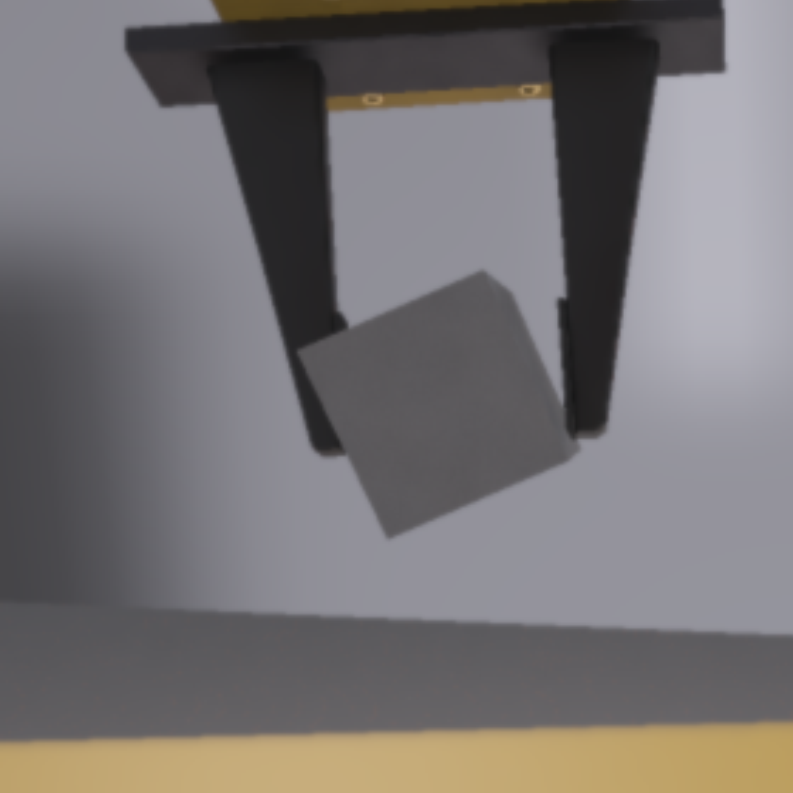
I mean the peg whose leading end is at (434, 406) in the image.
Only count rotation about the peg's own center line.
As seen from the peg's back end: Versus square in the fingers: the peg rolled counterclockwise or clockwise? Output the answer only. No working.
clockwise

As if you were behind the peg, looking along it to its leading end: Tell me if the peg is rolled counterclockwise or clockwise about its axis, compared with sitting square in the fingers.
clockwise

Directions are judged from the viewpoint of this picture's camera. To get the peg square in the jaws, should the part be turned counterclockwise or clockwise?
clockwise
